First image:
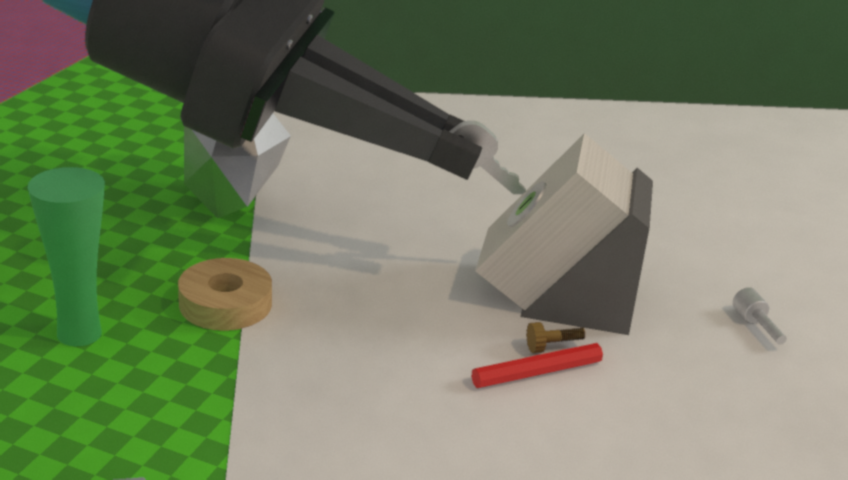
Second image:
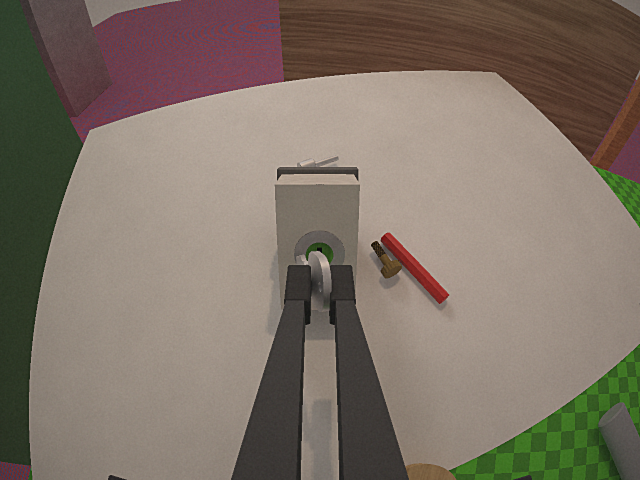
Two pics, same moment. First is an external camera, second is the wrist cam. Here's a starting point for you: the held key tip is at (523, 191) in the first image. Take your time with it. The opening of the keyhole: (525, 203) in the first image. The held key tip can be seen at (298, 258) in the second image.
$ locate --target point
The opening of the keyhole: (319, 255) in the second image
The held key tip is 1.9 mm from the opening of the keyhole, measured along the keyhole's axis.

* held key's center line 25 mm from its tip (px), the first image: (490, 162)
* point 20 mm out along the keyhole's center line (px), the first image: (494, 177)
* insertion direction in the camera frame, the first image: [0.77, 0.61, 0.18]
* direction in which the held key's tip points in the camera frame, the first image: [0.69, 0.54, 0.49]
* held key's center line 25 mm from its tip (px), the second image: (310, 271)
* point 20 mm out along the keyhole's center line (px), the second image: (319, 271)
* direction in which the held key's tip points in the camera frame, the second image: [-0.28, -0.19, 0.94]
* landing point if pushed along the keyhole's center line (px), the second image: (298, 257)
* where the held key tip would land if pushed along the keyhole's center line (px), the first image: (526, 194)
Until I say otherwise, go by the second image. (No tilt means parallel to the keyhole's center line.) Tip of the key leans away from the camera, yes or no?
Yes
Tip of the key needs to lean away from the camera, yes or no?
No
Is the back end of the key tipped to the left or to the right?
right
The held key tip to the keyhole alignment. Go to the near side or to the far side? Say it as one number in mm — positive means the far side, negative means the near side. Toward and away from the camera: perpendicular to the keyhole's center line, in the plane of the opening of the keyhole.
-2
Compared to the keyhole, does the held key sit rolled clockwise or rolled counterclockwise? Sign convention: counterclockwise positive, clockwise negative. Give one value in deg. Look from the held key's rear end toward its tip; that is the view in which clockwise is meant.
0
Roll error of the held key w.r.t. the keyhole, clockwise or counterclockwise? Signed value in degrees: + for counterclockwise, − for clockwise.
0
